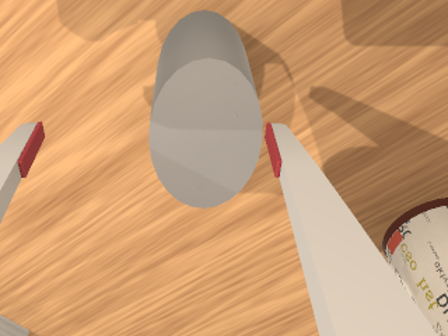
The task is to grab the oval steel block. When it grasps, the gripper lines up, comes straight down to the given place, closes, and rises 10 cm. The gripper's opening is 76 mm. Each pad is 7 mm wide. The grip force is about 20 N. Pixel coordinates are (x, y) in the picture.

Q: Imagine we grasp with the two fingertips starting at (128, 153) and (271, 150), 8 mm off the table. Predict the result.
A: It slips out as the fingers close.
